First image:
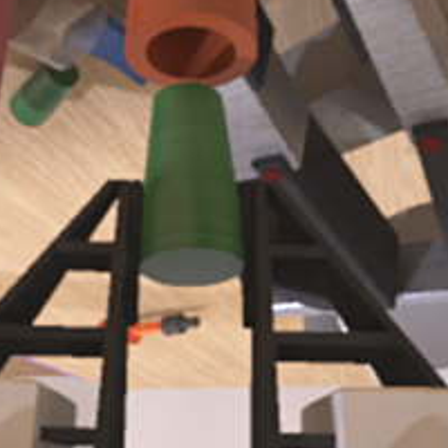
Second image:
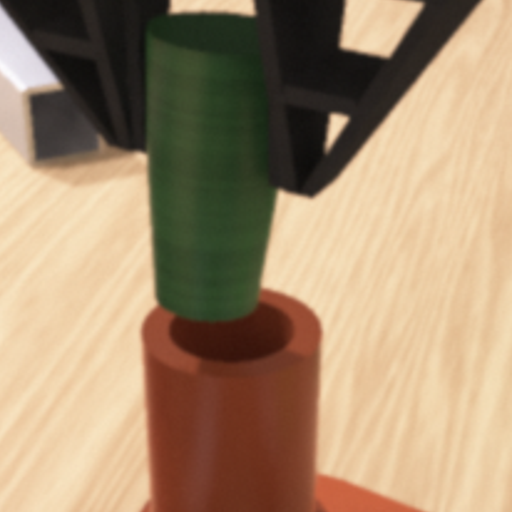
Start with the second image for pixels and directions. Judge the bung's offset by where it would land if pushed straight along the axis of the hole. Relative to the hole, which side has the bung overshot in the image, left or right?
Left
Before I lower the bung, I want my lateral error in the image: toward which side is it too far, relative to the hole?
The left.
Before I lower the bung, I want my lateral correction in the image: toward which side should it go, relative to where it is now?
The right.
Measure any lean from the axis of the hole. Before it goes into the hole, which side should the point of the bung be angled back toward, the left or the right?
It should be angled back toward the right.
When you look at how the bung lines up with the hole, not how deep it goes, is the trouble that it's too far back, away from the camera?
No
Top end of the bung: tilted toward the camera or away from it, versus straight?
Away
